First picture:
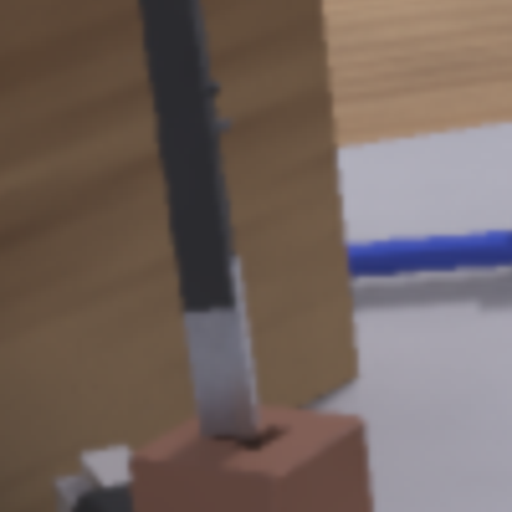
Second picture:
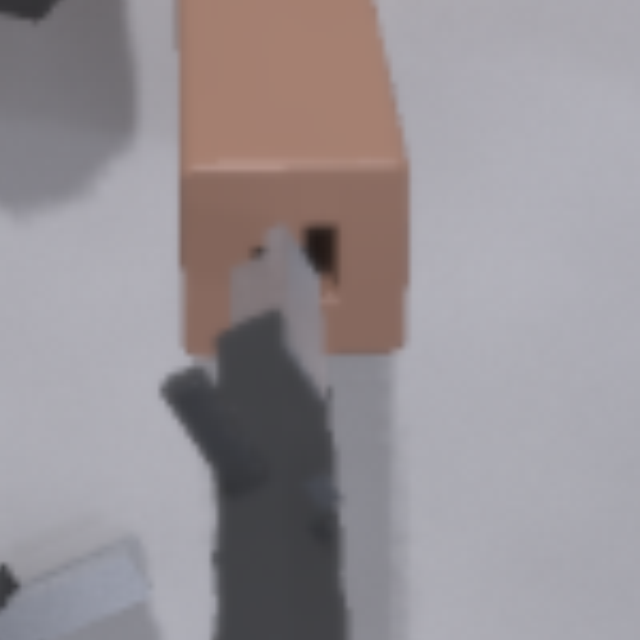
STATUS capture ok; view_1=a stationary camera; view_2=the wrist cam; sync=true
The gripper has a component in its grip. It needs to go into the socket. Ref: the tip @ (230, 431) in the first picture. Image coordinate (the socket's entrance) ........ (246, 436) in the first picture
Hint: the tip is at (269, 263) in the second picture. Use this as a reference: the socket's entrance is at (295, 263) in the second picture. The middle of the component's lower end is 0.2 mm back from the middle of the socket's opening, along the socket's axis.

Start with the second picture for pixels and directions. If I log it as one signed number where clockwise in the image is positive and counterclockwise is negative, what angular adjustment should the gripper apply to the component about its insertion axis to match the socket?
28°

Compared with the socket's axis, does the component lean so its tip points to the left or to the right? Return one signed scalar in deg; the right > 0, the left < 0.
+1

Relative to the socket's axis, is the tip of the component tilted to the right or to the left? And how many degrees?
right, 1°
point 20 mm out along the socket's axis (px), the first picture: (220, 217)
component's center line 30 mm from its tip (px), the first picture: (183, 97)
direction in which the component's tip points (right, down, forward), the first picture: [0.12, 0.89, 0.45]
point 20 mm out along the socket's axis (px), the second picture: (312, 435)
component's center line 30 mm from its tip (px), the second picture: (279, 540)
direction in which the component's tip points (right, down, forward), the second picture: [-0.01, -0.39, 0.92]
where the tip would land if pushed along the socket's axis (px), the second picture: (269, 261)
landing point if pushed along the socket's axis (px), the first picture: (230, 433)

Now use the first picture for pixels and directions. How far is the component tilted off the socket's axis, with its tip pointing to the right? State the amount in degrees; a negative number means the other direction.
+1
